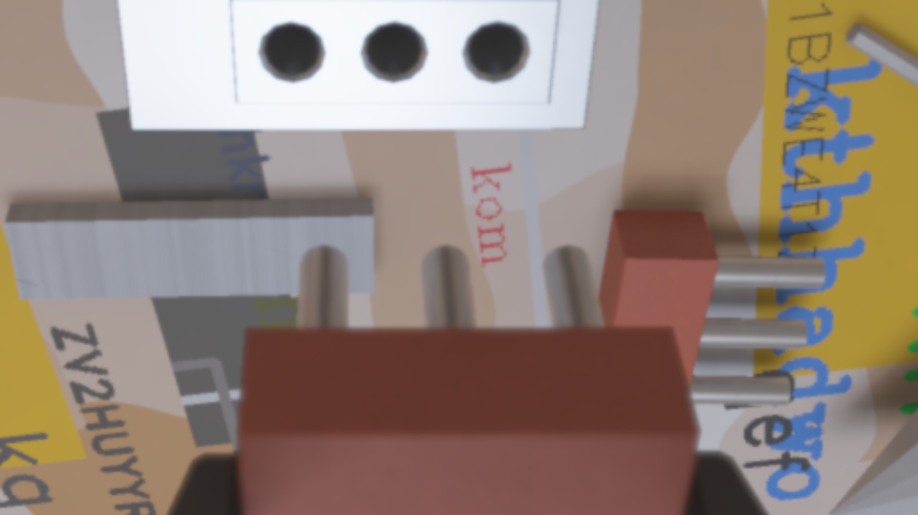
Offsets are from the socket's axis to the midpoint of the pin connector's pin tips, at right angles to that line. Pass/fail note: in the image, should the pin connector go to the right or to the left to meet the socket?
To the left

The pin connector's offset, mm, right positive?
3.7 mm

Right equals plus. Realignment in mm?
-3.7 mm

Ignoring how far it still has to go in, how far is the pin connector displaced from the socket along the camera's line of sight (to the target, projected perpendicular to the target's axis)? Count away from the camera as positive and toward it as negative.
+3.3 mm

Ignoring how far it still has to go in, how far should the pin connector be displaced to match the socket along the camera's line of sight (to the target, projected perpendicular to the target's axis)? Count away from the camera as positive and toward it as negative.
-3.3 mm
